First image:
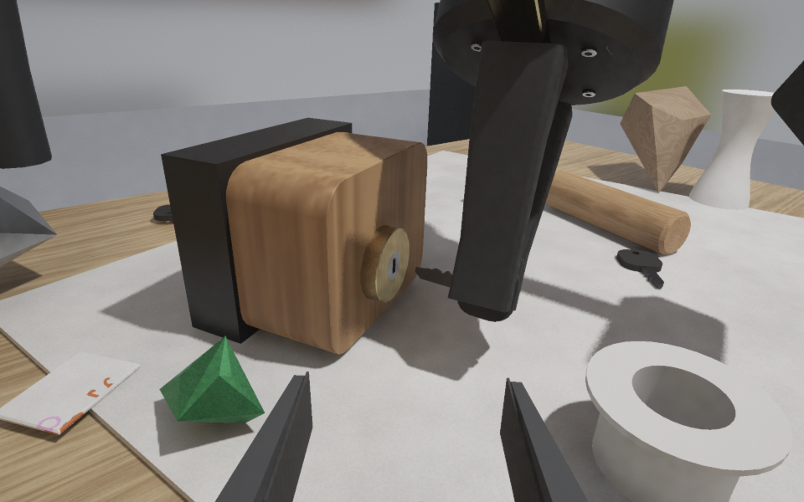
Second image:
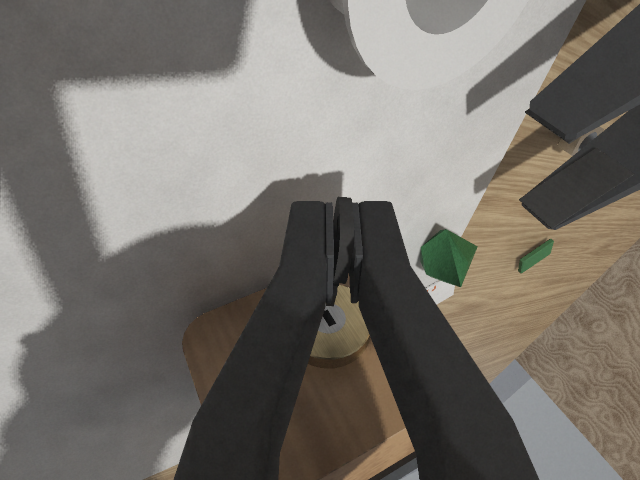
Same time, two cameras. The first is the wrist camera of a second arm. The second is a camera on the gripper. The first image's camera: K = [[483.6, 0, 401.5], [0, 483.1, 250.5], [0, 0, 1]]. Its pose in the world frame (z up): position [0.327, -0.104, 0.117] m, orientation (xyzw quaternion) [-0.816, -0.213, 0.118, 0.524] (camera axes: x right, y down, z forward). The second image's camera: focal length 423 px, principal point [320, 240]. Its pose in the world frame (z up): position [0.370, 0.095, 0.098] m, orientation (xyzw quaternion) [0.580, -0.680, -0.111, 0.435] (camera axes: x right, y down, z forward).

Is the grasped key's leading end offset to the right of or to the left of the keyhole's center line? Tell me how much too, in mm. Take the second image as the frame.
0 mm
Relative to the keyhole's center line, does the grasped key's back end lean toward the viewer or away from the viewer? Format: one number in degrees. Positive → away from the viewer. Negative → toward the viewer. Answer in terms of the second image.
3
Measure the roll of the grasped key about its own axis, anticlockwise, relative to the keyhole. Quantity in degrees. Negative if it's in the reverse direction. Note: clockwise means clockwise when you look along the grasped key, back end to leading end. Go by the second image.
-28
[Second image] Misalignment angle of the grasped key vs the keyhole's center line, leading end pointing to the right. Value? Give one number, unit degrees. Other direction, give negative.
-5
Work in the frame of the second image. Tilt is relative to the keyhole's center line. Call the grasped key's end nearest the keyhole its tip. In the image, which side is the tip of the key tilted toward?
Left
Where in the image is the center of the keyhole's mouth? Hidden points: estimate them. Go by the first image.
[394, 265]
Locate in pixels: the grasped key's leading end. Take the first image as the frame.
[416, 269]
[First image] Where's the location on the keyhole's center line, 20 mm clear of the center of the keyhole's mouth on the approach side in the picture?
[440, 276]
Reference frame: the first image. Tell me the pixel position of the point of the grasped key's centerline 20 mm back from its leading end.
[463, 282]
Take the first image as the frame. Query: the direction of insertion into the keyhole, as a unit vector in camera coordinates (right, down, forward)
[-0.91, -0.20, 0.37]
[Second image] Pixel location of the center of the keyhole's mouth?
[328, 318]
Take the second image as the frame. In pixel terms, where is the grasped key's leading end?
[329, 303]
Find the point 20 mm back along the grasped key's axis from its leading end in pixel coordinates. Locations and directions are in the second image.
[337, 263]
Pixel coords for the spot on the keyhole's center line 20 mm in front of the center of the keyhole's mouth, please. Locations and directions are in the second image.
[329, 283]
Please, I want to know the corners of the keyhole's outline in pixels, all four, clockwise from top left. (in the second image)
[320, 312], [327, 309], [336, 323], [329, 326]
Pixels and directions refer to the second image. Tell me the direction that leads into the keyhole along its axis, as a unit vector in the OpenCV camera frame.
[0.00, 0.67, 0.74]
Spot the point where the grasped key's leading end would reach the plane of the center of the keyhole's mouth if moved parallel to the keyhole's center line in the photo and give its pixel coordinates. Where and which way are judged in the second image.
[329, 319]
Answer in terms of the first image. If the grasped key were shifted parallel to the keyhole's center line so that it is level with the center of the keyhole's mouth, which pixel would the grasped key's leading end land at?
[394, 263]
